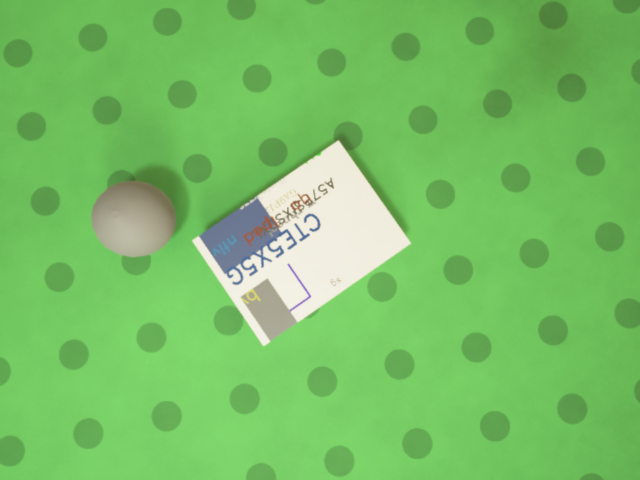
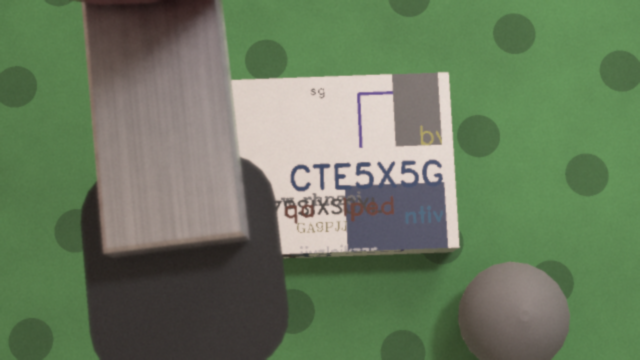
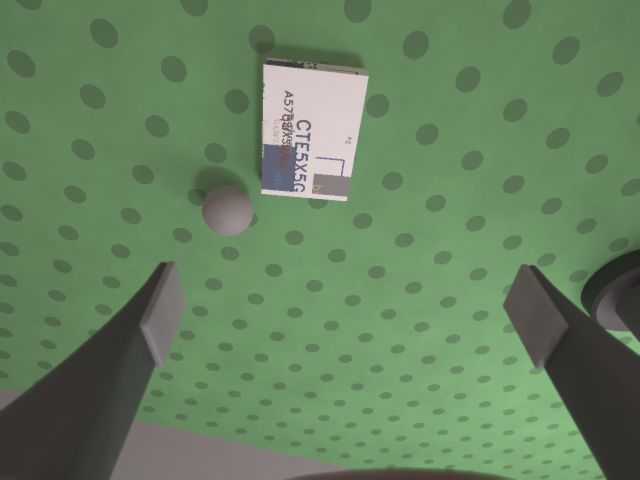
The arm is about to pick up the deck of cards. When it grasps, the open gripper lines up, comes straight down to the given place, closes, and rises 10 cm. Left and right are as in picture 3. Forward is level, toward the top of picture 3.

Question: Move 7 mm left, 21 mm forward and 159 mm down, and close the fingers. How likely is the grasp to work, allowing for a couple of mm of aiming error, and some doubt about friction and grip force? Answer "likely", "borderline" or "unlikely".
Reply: borderline
